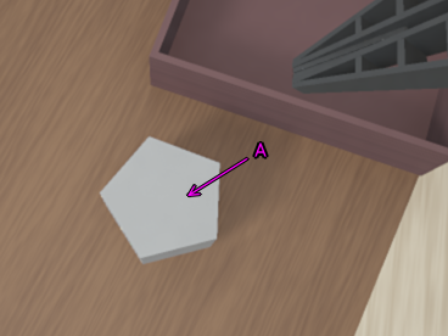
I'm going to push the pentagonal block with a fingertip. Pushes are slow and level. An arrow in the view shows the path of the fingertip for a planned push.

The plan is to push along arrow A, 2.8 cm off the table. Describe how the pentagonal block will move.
It slides along with almost no turn.
